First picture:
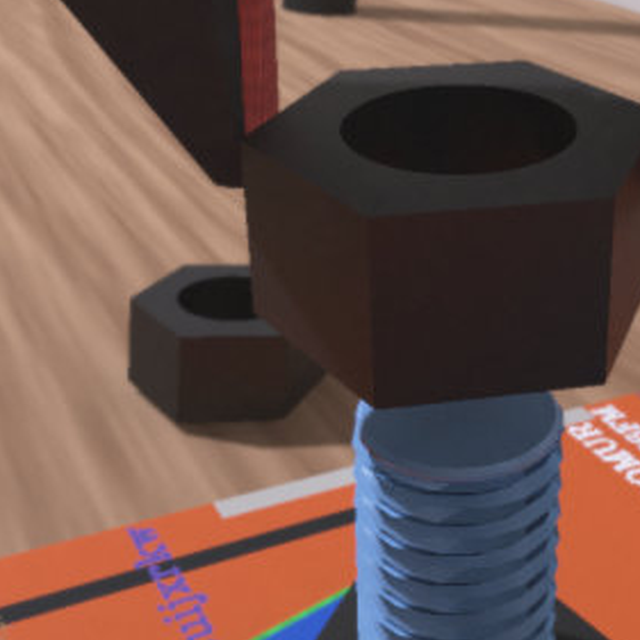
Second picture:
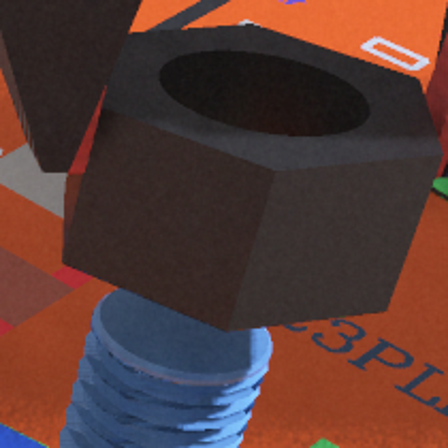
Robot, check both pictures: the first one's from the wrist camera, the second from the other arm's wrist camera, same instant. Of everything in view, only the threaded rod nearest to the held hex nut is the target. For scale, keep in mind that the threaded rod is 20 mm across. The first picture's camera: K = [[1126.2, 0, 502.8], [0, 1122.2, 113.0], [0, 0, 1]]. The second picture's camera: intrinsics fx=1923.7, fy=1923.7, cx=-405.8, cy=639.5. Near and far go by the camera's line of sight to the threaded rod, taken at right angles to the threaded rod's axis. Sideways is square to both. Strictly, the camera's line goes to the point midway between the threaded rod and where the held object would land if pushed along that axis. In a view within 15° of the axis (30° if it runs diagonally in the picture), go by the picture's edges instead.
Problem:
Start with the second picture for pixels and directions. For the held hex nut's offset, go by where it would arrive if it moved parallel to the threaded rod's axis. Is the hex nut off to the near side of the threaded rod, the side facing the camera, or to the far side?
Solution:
near
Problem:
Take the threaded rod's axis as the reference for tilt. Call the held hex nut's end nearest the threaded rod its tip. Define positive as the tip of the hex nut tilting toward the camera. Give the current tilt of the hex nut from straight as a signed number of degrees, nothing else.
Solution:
3.2
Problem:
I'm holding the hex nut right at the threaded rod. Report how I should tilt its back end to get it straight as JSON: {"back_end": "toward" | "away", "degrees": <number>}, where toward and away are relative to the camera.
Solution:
{"back_end": "toward", "degrees": 3.2}
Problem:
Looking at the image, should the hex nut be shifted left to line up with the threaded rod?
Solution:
Yes
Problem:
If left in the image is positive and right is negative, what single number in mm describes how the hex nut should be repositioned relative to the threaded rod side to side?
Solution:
+1 mm
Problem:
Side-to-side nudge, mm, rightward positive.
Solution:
-1 mm
